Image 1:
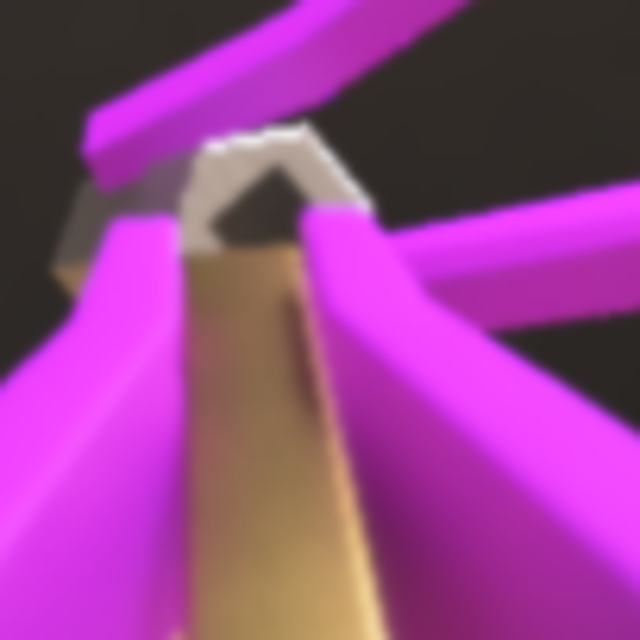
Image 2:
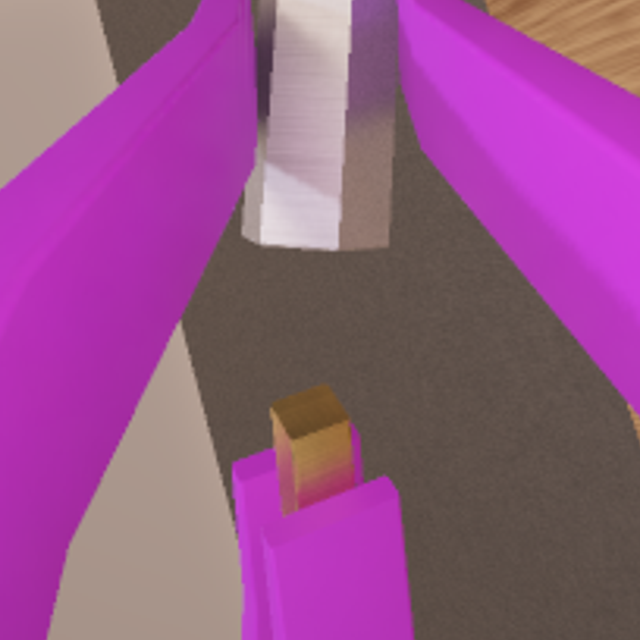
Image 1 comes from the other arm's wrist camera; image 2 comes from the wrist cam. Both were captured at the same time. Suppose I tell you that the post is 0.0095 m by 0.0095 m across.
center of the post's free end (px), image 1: (240, 304)
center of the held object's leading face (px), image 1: (273, 230)
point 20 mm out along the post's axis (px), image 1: (233, 241)
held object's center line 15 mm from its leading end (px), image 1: (221, 239)
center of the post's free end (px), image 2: (309, 410)
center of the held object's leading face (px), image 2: (314, 242)
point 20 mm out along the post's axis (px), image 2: (298, 291)
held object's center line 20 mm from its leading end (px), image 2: (322, 99)
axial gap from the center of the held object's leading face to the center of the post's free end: 29 mm
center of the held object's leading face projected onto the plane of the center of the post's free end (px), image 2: (330, 423)
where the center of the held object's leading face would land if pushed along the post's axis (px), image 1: (290, 321)

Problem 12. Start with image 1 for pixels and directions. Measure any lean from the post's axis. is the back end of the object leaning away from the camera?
yes

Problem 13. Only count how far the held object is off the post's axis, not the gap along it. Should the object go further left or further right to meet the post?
left

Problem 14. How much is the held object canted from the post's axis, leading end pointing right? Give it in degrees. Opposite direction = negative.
+20

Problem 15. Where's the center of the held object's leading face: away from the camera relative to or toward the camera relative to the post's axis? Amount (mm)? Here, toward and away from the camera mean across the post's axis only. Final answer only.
2 mm away

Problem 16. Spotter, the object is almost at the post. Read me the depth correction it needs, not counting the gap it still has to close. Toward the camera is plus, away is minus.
+2 mm

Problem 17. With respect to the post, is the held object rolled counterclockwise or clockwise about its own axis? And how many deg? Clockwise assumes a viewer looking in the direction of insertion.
35 degrees clockwise
